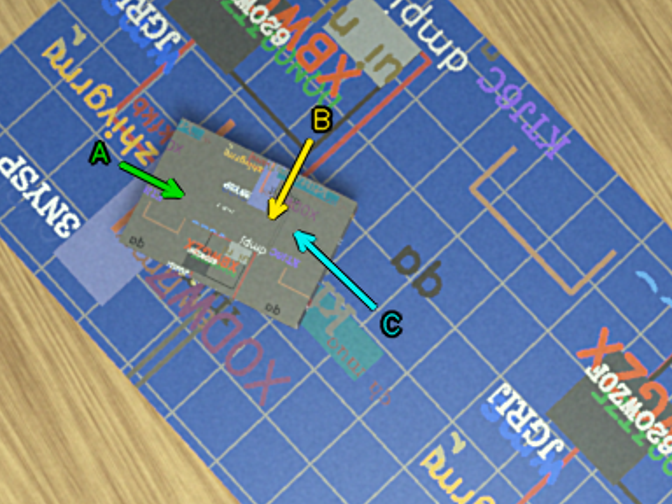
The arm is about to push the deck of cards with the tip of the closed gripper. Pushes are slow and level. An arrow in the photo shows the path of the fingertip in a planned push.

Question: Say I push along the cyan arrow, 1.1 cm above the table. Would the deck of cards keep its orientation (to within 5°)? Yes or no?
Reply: No
